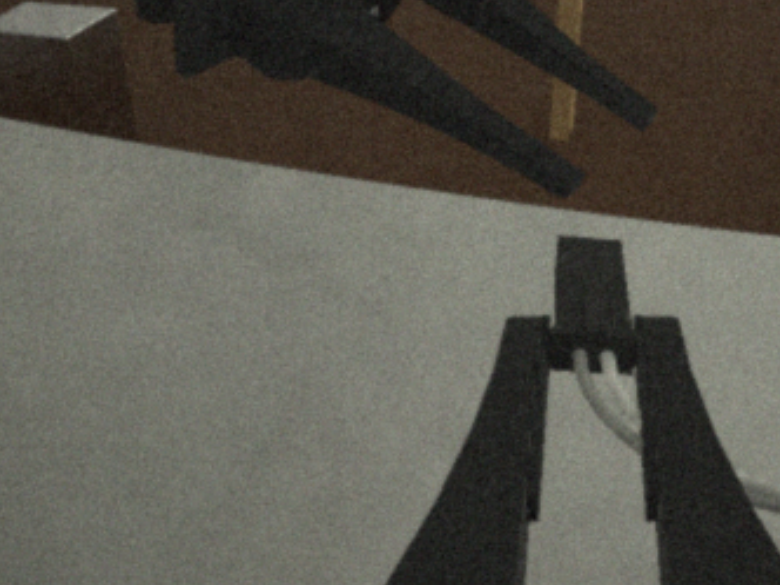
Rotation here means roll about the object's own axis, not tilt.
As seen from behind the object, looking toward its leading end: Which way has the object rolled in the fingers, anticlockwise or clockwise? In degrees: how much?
6° clockwise
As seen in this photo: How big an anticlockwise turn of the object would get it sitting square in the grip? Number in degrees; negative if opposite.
6
